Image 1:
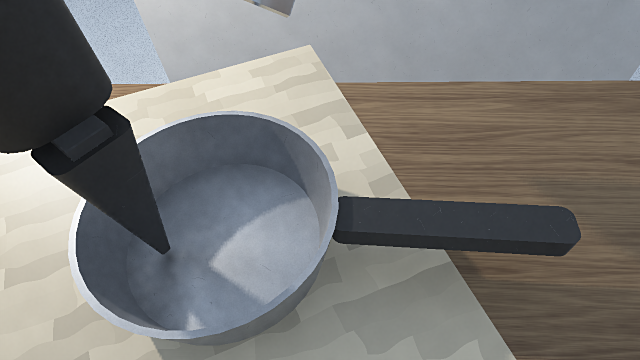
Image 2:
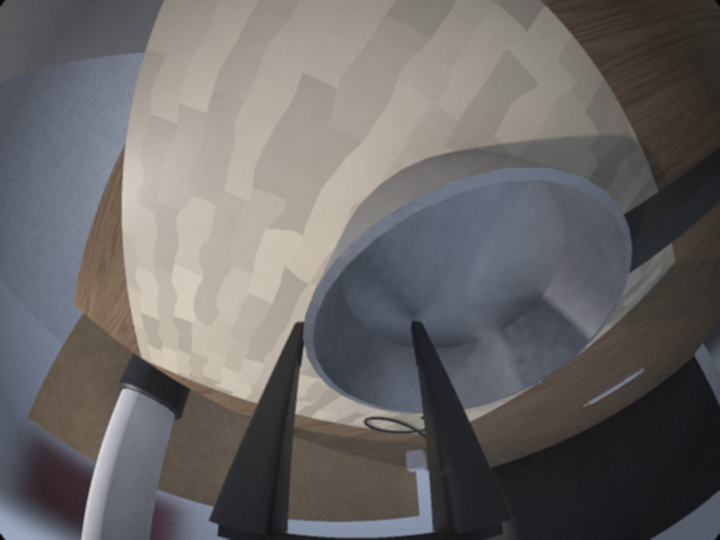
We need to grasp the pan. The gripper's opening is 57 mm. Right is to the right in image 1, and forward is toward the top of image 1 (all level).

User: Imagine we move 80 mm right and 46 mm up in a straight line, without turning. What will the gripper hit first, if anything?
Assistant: The pan
